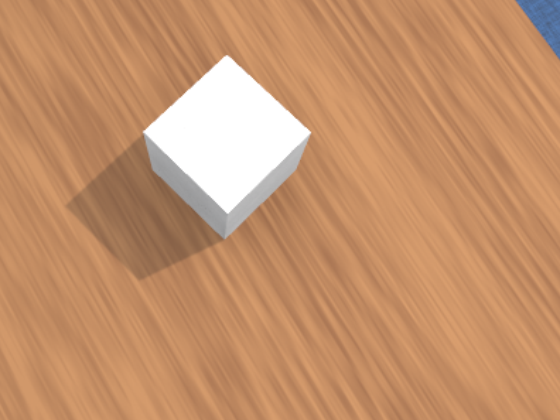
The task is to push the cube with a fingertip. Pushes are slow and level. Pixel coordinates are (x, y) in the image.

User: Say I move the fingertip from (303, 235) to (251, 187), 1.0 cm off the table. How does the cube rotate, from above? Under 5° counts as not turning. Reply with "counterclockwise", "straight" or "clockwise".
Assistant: straight
